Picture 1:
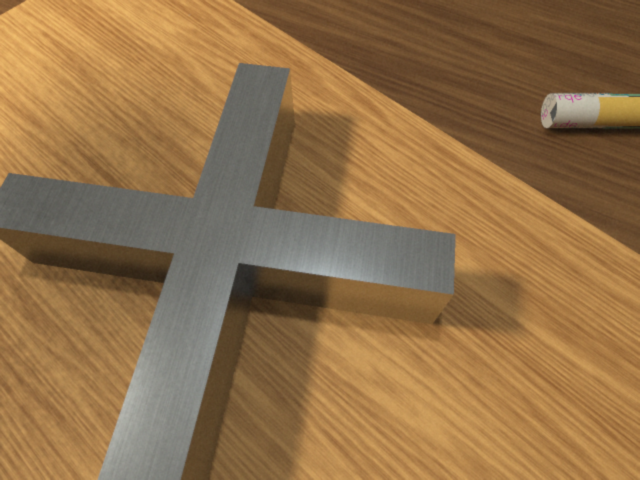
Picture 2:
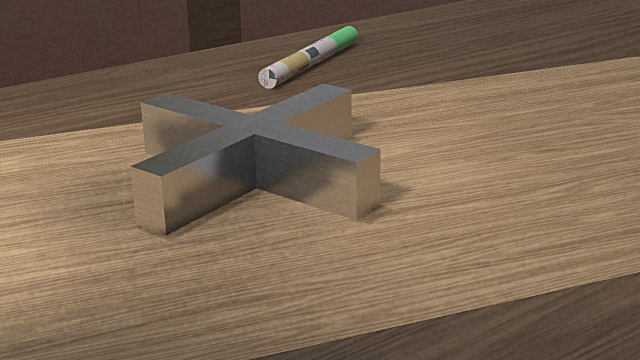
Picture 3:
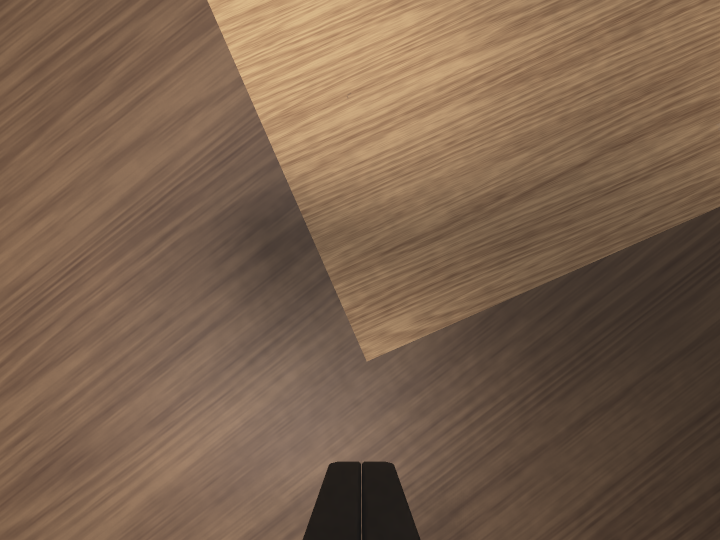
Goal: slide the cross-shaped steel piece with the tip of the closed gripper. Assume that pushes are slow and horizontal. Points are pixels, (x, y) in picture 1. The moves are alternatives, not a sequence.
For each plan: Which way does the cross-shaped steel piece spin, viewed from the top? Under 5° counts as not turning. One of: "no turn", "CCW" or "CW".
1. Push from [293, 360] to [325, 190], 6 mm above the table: CCW
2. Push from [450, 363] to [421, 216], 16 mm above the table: CCW
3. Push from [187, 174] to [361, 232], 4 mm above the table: CW
